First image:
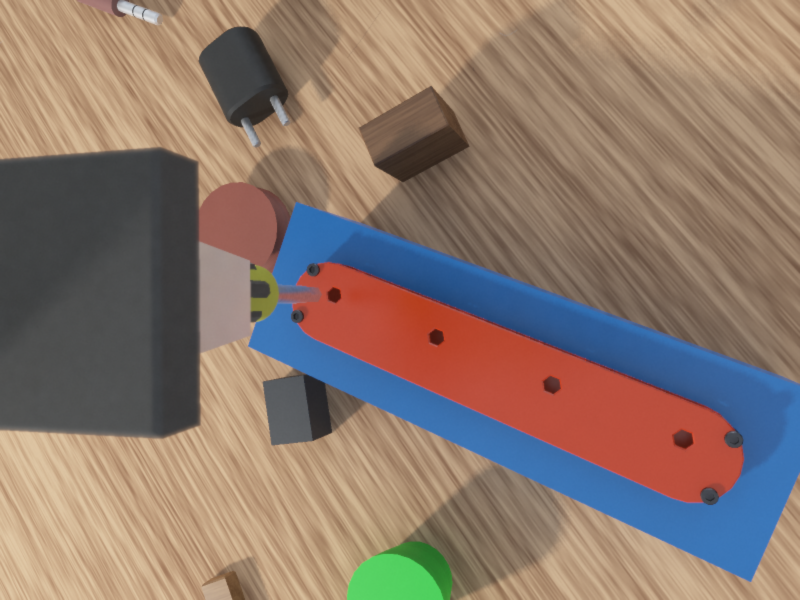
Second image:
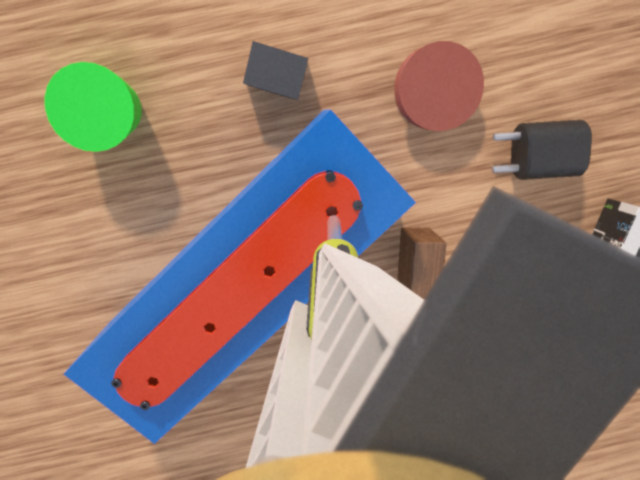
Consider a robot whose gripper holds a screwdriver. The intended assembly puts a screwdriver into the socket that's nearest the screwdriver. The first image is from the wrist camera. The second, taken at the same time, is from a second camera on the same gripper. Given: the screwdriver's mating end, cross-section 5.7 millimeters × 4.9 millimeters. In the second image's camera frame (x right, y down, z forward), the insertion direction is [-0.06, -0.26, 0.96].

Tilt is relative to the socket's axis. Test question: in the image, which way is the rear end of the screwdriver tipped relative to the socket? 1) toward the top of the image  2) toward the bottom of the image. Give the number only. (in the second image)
2
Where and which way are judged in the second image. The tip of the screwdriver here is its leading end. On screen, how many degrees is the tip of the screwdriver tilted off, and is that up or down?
5°, up
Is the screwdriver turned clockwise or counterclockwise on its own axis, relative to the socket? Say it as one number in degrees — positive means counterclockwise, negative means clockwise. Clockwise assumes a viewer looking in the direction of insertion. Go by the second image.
+21
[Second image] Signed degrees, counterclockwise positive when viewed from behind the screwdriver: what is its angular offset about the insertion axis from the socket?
+21
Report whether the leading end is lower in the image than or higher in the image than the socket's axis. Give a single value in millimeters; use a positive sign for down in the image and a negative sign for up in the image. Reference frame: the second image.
+0.4
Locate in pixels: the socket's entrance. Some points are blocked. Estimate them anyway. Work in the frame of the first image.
(333, 294)
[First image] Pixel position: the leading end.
(314, 294)
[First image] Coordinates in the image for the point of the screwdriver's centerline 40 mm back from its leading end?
(261, 293)
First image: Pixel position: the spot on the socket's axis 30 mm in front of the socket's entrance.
(293, 293)
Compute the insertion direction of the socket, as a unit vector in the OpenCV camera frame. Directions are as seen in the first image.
[0.34, 0.01, 0.94]
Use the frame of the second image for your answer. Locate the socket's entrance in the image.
(332, 212)
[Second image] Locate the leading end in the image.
(333, 220)
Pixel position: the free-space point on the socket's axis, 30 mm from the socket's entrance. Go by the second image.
(337, 227)
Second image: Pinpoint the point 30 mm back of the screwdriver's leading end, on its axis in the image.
(335, 244)
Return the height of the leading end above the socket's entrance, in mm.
16.2 mm
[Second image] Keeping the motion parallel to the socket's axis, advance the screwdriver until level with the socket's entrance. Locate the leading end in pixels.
(331, 213)
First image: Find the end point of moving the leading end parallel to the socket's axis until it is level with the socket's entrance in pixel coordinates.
(335, 295)
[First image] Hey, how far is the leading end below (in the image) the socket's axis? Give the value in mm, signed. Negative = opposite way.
+0.2
